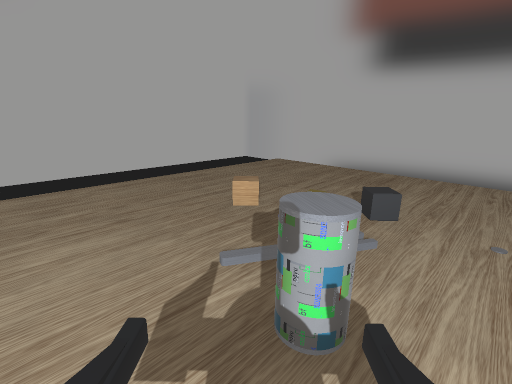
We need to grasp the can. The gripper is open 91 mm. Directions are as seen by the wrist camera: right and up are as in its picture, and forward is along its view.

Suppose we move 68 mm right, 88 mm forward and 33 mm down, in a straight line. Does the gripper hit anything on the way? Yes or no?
No

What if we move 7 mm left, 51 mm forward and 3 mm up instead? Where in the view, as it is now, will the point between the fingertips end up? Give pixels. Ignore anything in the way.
[243, 285]

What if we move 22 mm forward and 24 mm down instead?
[255, 359]

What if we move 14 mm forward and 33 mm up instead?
[255, 247]

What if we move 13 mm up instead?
[255, 301]

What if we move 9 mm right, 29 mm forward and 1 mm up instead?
[272, 303]

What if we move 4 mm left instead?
[246, 332]

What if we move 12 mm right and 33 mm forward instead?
[276, 302]

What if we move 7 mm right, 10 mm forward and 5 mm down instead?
[271, 331]
